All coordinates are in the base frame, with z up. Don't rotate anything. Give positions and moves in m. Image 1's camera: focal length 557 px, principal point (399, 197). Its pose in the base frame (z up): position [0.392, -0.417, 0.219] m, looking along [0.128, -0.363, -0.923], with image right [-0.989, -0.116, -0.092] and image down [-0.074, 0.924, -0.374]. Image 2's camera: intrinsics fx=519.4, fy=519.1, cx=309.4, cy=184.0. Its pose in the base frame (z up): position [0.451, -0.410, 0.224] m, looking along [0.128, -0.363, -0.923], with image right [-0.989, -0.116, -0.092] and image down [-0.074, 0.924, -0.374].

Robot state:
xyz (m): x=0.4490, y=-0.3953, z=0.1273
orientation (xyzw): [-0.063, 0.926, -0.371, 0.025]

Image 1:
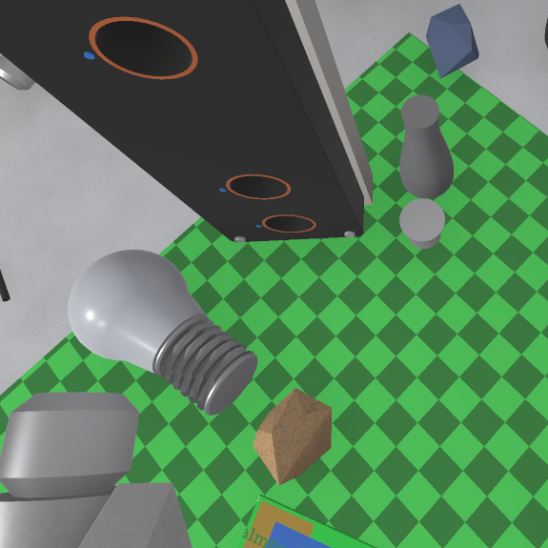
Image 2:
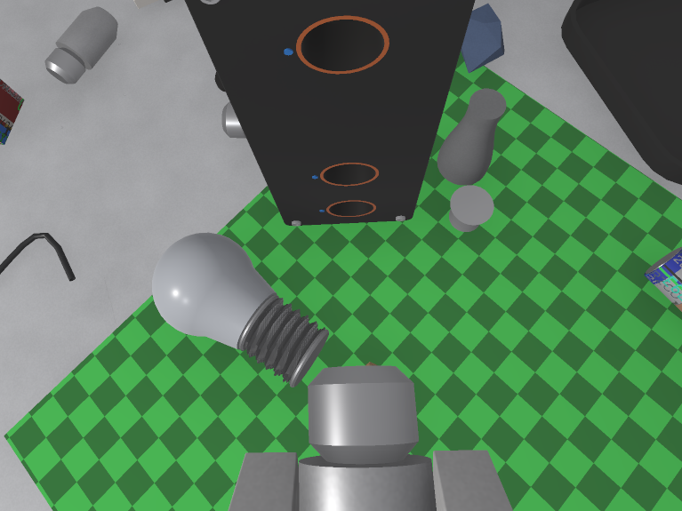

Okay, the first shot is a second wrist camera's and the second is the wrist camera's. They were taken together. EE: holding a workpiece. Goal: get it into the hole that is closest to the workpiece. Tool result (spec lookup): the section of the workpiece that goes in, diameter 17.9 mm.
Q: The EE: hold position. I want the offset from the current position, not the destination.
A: x=0.0000, y=0.0000, z=0.0000
